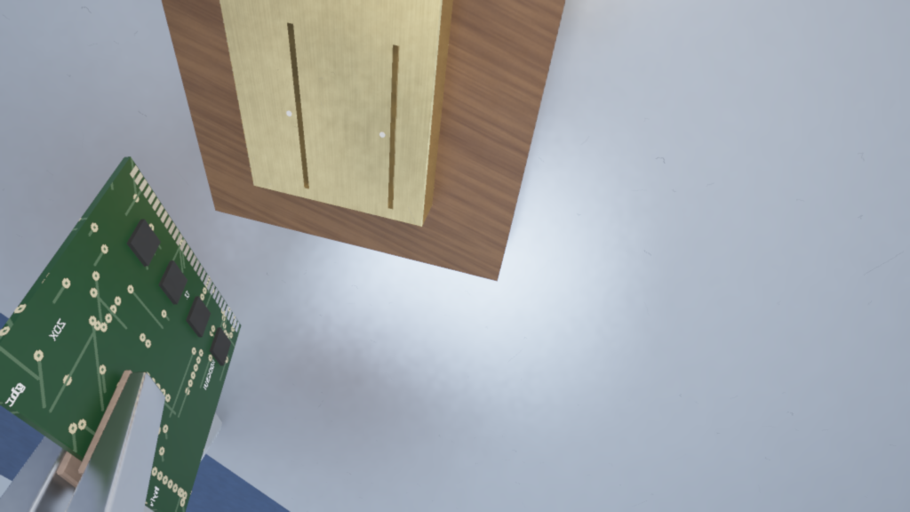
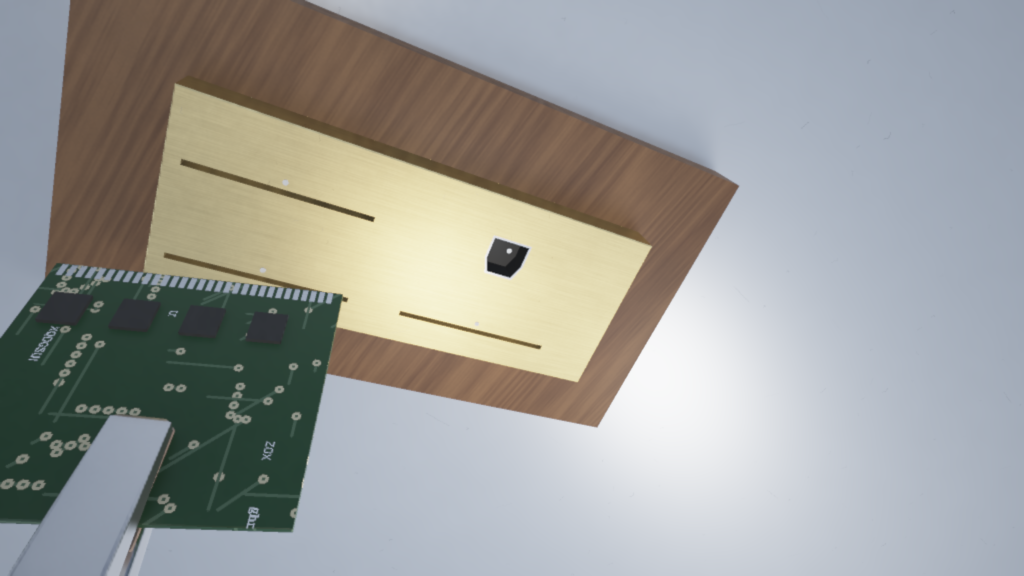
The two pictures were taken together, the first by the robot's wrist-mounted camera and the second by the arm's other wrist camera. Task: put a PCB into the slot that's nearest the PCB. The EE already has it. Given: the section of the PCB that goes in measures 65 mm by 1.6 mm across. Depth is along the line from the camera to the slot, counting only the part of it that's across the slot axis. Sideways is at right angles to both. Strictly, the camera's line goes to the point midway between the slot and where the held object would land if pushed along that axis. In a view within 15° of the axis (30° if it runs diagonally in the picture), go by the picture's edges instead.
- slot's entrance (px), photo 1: (299, 115)
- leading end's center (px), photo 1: (192, 254)
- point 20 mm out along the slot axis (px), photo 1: (272, 141)
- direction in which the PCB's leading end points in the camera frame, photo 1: [-0.06, -0.70, 0.71]
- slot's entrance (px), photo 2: (283, 192)
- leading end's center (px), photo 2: (206, 280)
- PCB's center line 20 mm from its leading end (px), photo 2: (178, 343)
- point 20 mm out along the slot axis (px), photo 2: (274, 213)
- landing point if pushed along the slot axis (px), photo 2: (257, 187)
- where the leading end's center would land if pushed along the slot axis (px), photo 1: (303, 136)

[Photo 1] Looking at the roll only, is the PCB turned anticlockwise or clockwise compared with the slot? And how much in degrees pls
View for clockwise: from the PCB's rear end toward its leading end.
13° anticlockwise

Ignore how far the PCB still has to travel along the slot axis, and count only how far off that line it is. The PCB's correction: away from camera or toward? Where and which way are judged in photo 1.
Toward the camera.

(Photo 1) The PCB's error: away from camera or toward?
Away from the camera.

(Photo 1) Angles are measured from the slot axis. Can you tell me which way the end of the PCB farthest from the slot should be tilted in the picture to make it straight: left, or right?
Left

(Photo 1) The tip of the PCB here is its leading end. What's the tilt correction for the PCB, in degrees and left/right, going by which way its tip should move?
14° right

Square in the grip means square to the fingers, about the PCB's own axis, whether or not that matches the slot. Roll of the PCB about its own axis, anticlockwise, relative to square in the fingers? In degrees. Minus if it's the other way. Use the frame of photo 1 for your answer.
5
